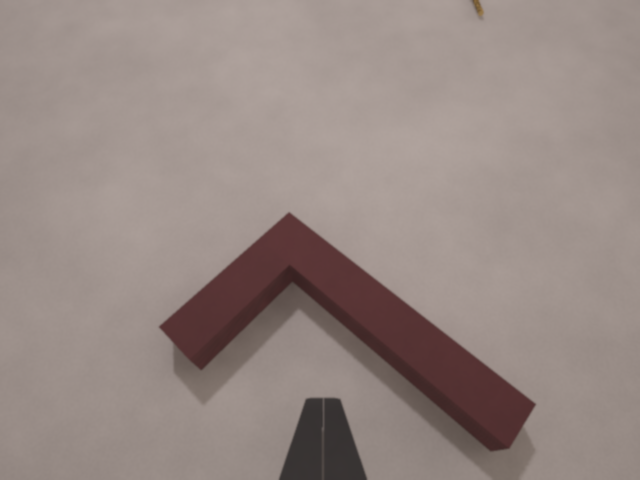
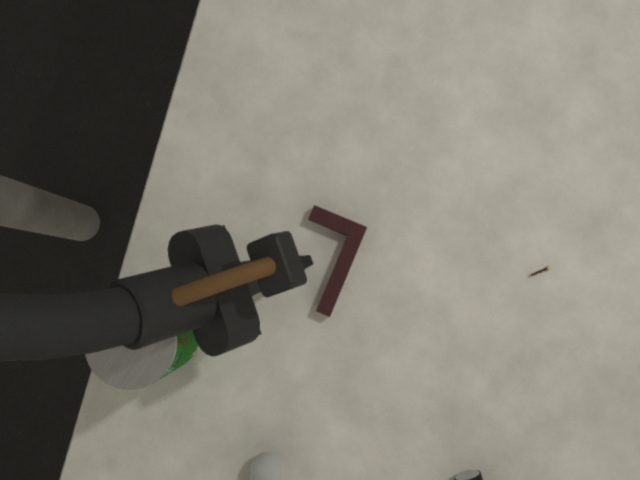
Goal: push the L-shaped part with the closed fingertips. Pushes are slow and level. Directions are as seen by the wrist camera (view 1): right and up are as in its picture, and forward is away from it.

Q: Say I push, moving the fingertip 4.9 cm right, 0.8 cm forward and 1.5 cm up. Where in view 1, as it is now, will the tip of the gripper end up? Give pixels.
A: (482, 344)

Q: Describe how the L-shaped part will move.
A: It slides, and turns counterclockwise by about 20° (seen from above).
